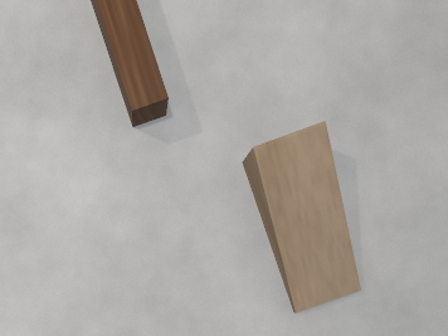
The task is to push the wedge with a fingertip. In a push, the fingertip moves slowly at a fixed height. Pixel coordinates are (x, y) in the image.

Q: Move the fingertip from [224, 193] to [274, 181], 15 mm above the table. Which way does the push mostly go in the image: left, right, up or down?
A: right

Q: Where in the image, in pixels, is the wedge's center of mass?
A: [298, 203]

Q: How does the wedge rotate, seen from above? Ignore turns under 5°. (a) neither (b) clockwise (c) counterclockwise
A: b
